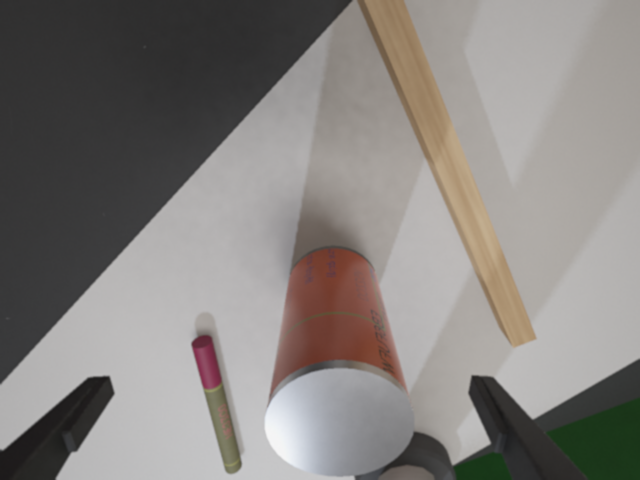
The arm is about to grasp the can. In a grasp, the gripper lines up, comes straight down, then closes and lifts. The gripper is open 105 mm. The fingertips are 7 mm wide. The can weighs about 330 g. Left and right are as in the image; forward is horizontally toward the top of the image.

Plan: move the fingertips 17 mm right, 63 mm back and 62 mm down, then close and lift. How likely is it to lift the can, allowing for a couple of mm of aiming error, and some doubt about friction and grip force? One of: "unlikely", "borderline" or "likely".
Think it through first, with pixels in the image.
Open fingertips: [234, 387] and [439, 387]
Their height above the table: 95 mm
Way in: clear.
The fingers overlap it by 27 mm from their tips.
Width at the pads: 65 mm
Once gripped, the pads press on it head-on.
Weight: about 330 g
Center of mass: [335, 339], 4 mm horizontally from the middle of where it's gripped
The pads can hold that.
Answer: likely
